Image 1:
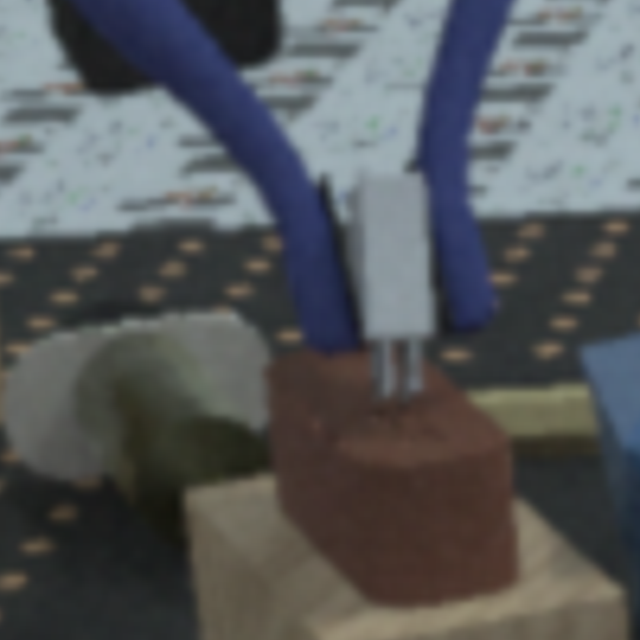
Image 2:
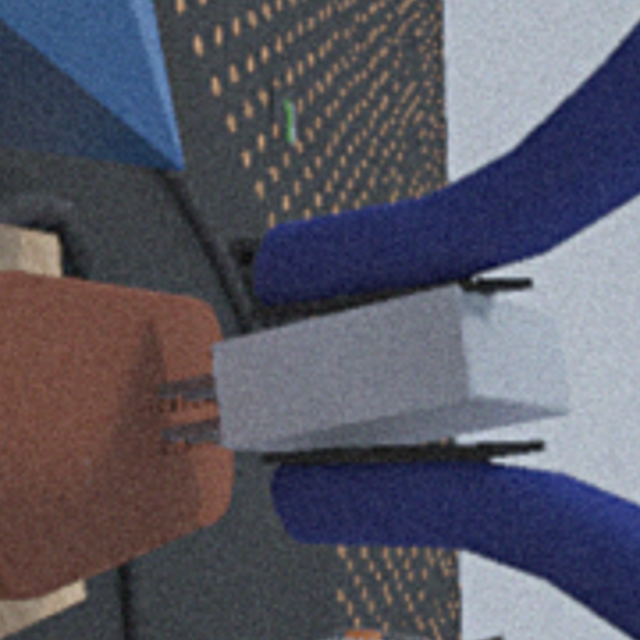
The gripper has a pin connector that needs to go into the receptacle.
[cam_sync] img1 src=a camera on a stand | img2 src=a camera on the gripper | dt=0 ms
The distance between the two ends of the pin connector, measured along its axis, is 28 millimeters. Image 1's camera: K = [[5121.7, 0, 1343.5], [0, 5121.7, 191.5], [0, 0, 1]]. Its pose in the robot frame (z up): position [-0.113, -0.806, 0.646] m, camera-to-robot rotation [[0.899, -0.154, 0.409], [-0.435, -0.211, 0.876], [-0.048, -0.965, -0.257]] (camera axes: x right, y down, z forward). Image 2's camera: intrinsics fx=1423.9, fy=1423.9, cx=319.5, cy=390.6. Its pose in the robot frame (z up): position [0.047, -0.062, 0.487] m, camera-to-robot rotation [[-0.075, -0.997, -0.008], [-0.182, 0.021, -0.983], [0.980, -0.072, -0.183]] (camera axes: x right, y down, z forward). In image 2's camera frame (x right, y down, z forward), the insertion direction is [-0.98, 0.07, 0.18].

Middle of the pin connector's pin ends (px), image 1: (397, 395)
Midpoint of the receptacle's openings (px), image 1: (405, 424)
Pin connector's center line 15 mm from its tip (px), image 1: (390, 280)
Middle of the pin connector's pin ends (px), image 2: (214, 418)
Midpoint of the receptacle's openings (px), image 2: (187, 420)
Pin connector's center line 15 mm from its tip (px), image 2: (369, 385)
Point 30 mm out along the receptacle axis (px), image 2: (539, 395)
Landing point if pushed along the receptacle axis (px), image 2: (177, 421)
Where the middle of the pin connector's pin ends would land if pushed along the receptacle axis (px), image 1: (399, 418)
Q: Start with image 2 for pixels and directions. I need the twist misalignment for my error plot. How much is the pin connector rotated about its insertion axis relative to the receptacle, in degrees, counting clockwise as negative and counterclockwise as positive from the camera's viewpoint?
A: -8°
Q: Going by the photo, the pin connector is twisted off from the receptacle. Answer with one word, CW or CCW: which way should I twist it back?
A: CCW
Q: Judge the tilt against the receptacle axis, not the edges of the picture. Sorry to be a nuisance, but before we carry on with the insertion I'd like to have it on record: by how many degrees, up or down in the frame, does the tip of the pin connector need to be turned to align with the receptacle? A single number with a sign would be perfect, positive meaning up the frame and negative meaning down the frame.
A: +7°
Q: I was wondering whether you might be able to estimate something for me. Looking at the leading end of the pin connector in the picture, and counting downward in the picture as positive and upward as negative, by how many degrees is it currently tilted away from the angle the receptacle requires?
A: +7°
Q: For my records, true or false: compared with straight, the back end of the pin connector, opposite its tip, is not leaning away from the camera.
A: True
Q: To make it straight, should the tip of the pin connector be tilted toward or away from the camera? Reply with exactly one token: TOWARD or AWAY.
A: TOWARD
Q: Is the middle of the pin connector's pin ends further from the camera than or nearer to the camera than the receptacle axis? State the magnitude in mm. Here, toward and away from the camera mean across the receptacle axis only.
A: 3 mm nearer
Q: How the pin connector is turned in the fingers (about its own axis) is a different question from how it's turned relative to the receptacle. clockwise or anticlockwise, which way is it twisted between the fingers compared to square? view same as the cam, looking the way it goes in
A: clockwise
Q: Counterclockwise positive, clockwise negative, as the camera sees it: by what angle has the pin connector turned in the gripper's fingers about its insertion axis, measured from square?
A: -7°
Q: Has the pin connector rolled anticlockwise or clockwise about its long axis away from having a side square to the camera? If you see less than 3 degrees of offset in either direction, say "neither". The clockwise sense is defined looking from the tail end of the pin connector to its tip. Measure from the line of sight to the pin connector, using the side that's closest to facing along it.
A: Clockwise
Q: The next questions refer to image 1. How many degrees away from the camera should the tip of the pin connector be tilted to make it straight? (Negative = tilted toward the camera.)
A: 21°
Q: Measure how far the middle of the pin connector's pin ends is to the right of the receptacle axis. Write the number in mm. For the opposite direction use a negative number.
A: -1
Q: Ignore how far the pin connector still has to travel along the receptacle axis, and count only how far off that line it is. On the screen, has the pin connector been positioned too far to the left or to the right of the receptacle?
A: It has been positioned too far to the left.
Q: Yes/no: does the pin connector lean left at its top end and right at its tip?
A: no
